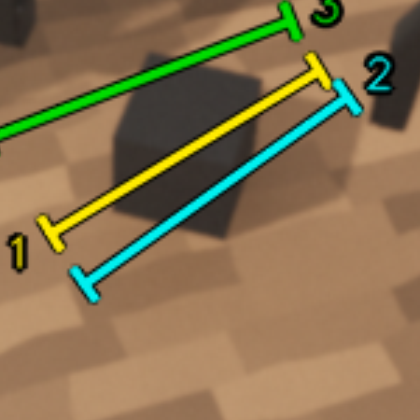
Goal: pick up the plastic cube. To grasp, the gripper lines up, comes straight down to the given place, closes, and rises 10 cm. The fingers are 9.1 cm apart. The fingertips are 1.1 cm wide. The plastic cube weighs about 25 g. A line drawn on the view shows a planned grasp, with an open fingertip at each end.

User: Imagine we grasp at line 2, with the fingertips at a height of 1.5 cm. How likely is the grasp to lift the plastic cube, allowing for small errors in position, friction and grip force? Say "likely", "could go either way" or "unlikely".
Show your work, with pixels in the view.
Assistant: Open fingertips: (84, 284) and (347, 97)
Way in: clear.
The fingers overlap it by 1.5 cm from their tips.
They meet a corner or a slope.
That's too steep for friction to hold.
Answer: unlikely
